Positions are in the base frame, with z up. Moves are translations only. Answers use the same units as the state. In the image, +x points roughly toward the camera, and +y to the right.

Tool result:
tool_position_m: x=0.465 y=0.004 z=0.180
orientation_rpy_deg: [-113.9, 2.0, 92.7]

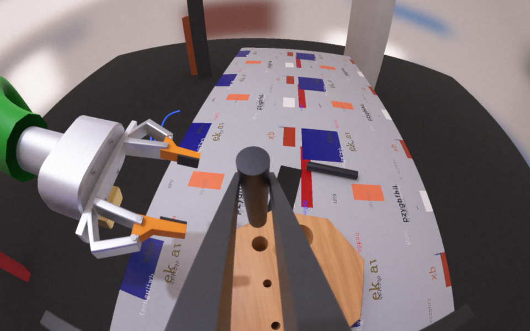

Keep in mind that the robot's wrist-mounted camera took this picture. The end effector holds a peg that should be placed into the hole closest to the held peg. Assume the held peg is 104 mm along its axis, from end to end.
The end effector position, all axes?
x=0.465 y=0.004 z=0.180
